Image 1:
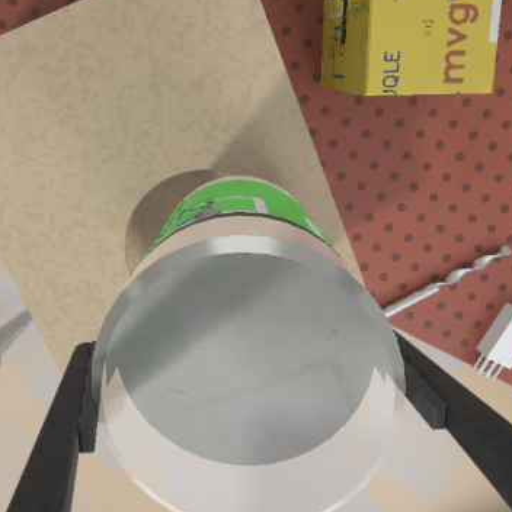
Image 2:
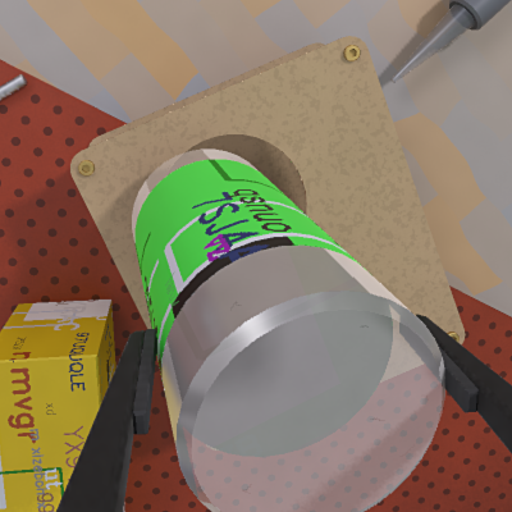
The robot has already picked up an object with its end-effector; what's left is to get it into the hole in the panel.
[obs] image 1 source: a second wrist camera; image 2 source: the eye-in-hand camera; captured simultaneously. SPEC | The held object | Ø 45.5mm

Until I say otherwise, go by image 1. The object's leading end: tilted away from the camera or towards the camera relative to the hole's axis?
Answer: away

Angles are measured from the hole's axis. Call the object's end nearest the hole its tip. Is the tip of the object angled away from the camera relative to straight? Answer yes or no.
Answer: yes

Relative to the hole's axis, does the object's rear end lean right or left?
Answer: left

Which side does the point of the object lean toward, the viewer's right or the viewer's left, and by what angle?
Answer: The viewer's right, 5°

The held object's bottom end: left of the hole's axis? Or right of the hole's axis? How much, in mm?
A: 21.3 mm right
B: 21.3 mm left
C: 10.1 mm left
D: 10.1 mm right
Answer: D
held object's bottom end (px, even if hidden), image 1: (238, 249)
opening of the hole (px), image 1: (203, 246)
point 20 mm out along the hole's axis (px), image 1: (208, 268)
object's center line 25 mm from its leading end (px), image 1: (239, 269)
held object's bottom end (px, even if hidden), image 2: (203, 217)
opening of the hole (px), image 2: (233, 208)
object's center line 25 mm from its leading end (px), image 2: (220, 248)
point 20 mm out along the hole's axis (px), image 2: (241, 224)
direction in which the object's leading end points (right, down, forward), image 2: [-0.22, -0.30, 0.93]
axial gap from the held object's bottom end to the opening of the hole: 6.5 mm
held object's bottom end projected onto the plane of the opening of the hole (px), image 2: (202, 212)
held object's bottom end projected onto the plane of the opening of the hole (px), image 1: (235, 243)
